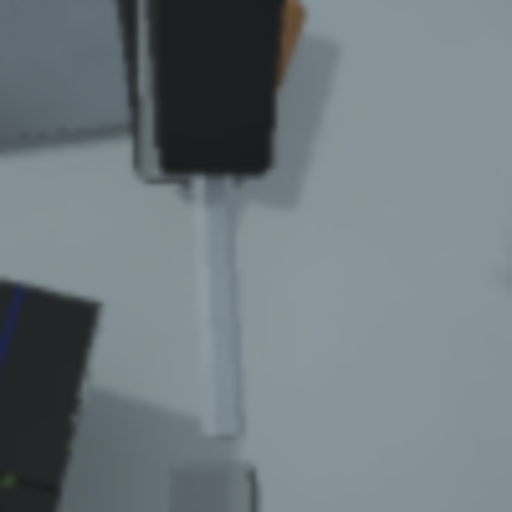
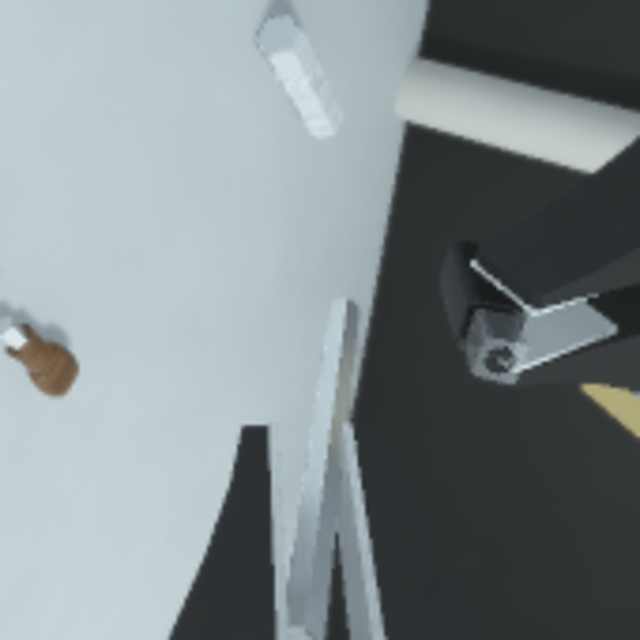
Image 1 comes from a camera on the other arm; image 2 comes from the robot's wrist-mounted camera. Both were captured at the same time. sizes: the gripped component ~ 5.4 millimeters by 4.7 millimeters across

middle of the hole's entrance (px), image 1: [211, 464]
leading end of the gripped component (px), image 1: [224, 438]
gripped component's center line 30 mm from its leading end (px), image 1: [213, 202]
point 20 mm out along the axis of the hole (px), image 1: [205, 262]
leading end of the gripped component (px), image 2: [344, 309]
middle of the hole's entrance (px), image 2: [500, 360]
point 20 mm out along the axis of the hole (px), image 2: [530, 454]
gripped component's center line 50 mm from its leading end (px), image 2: [309, 572]
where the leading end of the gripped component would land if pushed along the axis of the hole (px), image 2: [344, 306]
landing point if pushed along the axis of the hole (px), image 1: [224, 444]
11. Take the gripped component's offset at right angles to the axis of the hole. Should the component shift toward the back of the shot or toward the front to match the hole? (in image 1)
Toward the front
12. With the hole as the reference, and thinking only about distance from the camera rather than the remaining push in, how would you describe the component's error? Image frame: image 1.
Further from the camera than the target
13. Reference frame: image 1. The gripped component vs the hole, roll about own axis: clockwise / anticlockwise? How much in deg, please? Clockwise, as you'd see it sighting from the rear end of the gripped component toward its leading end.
Unclear from this view: somewhere between 14.0° clockwise and 14.0° anticlockwise. I'd look again from closer, or from another side.
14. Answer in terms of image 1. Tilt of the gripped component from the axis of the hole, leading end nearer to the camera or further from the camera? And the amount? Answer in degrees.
nearer, 7.7°
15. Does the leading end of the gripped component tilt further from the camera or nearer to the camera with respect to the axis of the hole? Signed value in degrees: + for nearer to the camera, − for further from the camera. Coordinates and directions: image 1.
+7.7
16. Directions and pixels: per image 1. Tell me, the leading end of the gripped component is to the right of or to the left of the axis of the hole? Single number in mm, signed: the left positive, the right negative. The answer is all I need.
-1.5
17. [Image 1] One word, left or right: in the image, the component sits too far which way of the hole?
right
